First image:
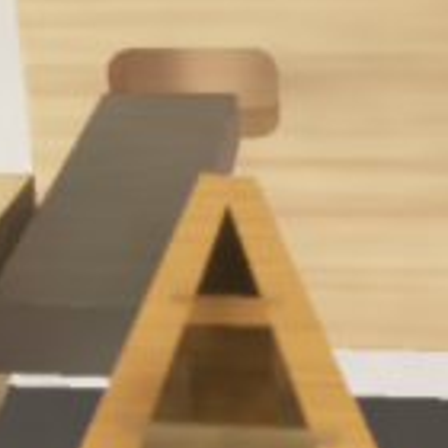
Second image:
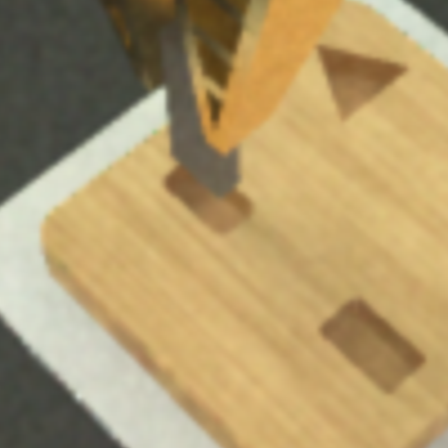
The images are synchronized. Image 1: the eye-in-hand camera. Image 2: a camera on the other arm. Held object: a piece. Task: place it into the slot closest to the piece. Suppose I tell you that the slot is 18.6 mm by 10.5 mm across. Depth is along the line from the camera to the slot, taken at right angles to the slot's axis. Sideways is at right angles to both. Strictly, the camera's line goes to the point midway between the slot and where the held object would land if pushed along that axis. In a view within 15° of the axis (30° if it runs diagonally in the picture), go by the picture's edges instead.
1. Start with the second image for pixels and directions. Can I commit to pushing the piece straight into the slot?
Yes. It's lined up and straight, so push it straight in.
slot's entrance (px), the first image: (193, 93)
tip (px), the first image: (170, 120)
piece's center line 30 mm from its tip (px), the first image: (103, 282)
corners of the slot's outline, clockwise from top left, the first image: (105, 48), (276, 47), (281, 138), (112, 138)
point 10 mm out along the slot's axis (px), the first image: (178, 132)
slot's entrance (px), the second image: (208, 194)
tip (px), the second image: (205, 168)
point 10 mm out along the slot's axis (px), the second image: (207, 167)
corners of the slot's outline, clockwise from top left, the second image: (157, 180), (195, 151), (259, 208), (221, 240)
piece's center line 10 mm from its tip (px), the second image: (204, 139)
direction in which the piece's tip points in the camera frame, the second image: [0.02, 0.48, 0.88]
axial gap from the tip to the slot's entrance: 7.9 mm
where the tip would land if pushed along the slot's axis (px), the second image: (206, 190)
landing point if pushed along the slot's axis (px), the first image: (182, 90)

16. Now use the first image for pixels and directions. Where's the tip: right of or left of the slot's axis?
left

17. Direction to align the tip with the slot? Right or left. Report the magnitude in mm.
right, 1.2 mm
